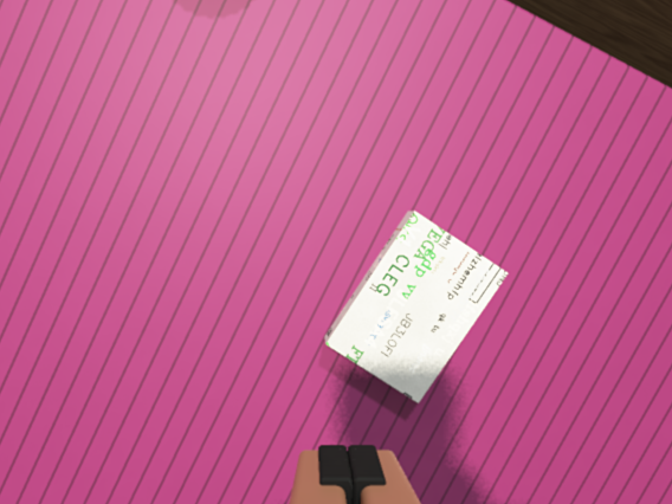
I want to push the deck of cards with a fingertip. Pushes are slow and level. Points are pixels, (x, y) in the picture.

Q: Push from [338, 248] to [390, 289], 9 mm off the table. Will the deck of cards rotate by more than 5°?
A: No.
